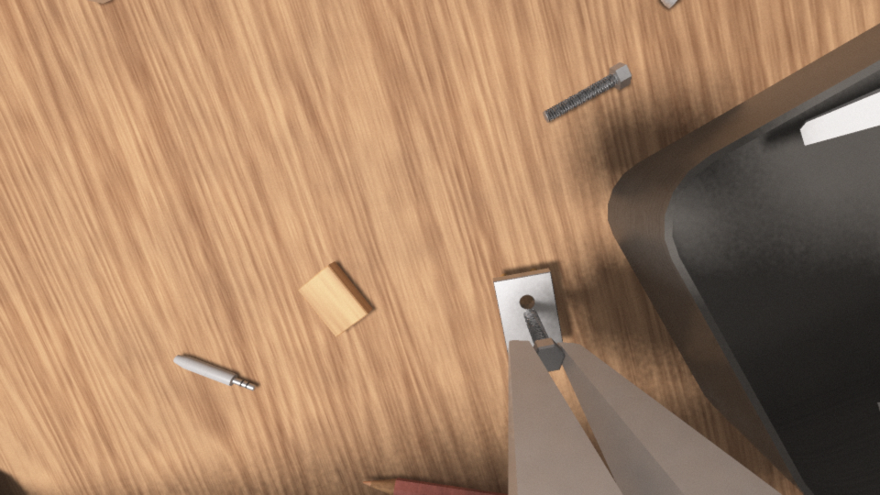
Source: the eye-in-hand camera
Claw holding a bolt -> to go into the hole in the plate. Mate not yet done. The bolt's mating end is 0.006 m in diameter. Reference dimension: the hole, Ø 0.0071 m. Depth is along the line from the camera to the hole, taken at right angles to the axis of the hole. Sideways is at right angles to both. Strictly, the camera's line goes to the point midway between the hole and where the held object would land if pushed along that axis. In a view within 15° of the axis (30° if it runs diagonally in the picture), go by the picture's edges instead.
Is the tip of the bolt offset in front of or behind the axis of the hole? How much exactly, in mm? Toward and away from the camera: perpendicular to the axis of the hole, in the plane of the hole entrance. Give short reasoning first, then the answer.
Leading end at [530, 314], hole at [527, 302]
Gap along the axis ≈ 11.0 mm
Pushed straight in, it lands at [527, 306]
Its miss has a component of 4.1 px away from the viewer
Scale that way ≈ 2.09 px/mm
Offset = 4.1 / 2.09 = 2.0 mm
=> Behind, 2.0 mm

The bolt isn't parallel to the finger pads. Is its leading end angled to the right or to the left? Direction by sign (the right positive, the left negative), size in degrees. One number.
3

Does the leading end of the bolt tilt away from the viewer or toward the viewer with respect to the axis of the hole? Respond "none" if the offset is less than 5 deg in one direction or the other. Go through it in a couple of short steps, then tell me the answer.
If it were straight, the bolt would be seen about 21° from end-on
It's seen about 23° from end-on
Its tail end leans 23 - 21 = 2° away from the viewer, so its leading end points toward the viewer
=> none
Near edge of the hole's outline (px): [524, 295]
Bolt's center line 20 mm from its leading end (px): [538, 334]
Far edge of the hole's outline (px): [529, 309]
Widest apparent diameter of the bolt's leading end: 14 px
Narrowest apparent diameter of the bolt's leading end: 13 px
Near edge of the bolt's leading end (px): [528, 308]
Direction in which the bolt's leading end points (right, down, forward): [0.08, -0.20, 0.98]
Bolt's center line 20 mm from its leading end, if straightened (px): [536, 333]
